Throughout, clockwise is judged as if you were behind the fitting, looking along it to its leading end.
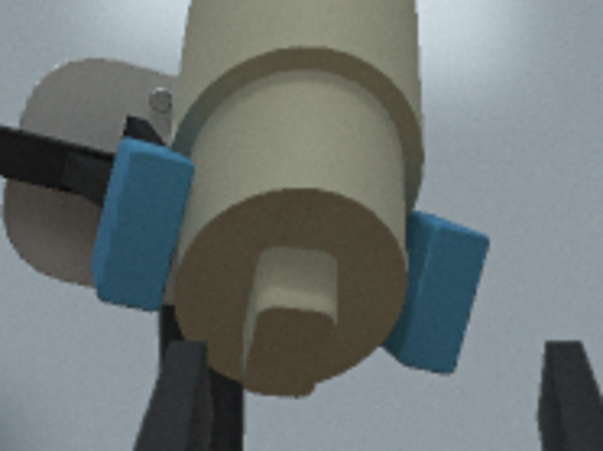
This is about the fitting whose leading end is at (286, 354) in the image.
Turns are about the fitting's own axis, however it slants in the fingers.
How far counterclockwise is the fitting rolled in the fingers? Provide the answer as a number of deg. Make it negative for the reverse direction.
-10
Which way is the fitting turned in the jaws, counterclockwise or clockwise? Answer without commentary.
clockwise
